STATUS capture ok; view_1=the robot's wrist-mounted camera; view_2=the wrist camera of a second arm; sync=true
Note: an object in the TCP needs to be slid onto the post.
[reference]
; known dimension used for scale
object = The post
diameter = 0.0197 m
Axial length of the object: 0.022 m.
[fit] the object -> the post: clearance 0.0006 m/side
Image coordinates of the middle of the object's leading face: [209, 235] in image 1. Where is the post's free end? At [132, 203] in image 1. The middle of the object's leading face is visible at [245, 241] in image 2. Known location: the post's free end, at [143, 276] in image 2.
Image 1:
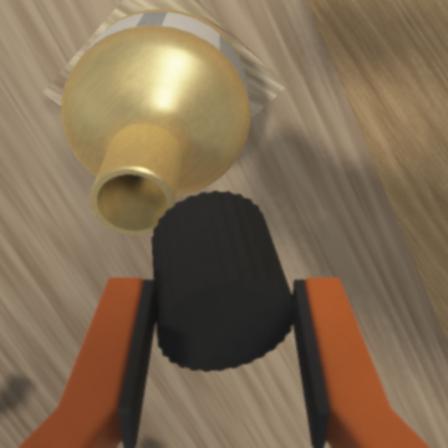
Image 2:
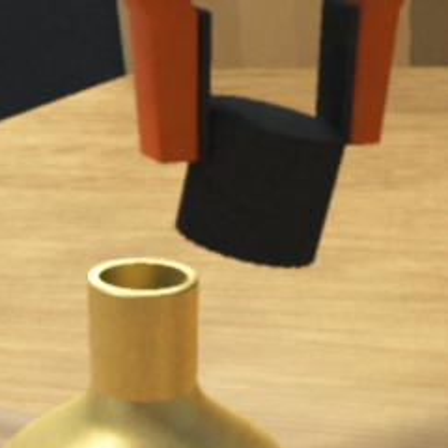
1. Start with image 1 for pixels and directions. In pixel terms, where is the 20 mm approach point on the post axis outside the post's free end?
[112, 272]

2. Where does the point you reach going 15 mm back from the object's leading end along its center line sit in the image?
[221, 294]

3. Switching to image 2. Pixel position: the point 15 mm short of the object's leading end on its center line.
[265, 158]

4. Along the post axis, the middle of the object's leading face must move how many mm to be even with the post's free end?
5.4 mm

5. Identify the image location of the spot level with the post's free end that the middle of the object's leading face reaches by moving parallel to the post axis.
[244, 270]

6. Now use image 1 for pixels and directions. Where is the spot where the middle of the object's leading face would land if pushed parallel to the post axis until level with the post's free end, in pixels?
[210, 218]

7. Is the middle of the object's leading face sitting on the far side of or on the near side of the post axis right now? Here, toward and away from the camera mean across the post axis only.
Far side

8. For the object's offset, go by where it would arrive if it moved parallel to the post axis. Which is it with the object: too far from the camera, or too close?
Too far from the camera, 1.2 mm.

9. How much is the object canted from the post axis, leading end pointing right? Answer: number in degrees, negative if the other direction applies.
-11

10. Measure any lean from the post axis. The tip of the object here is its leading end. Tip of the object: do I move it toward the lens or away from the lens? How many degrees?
Away from the lens, 3°

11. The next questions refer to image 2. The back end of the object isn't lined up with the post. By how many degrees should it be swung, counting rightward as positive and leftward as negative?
-12°

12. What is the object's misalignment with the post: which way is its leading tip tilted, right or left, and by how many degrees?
Left, 12 degrees

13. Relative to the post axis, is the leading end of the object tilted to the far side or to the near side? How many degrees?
1 degree to the near side
